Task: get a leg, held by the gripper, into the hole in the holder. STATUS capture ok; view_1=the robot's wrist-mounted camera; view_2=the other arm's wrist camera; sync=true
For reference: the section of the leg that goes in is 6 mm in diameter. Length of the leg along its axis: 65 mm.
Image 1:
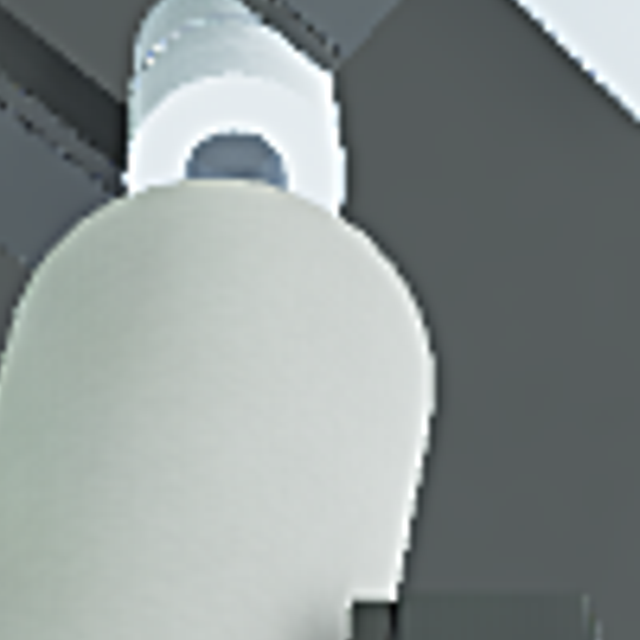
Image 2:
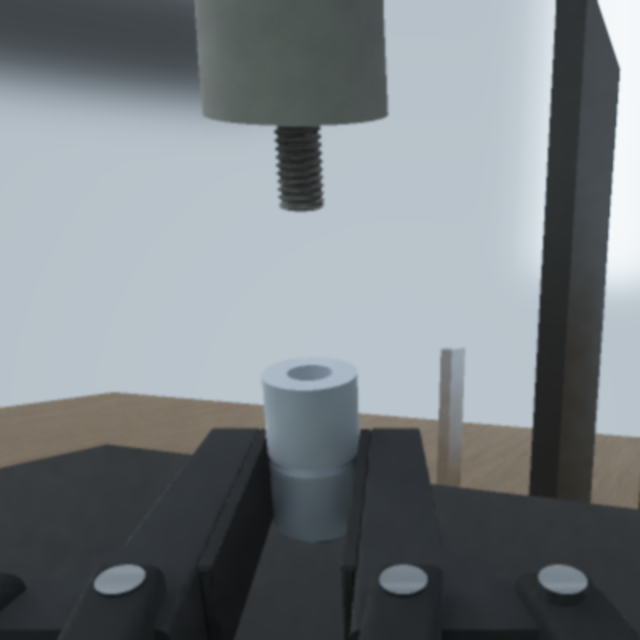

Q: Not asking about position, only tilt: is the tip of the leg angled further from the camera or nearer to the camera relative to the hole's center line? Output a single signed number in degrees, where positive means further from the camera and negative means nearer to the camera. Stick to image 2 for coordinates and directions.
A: +6
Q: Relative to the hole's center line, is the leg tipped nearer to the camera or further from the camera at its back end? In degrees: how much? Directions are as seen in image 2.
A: nearer, 6 degrees
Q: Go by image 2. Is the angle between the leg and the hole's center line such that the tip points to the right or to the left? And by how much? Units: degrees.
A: 0 degrees
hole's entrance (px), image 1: [235, 179]
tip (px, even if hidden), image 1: [236, 316]
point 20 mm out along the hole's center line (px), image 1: [239, 296]
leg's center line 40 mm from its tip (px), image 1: [163, 618]
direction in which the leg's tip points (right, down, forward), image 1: [0.01, -0.40, 0.91]
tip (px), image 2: [301, 206]
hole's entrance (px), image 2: [309, 372]
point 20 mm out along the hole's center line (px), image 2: [301, 227]
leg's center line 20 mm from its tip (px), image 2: [291, 27]
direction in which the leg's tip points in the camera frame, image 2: [-0.02, 0.86, 0.51]
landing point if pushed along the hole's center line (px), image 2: [311, 372]
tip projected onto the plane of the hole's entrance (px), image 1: [232, 182]
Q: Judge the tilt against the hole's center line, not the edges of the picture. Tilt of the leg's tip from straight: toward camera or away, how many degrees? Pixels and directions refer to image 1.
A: Away, 3°
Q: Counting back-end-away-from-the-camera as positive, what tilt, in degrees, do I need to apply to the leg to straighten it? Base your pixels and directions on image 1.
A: 3 degrees
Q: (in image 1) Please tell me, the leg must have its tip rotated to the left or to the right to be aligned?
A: To the left.
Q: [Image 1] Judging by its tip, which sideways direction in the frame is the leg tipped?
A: Right
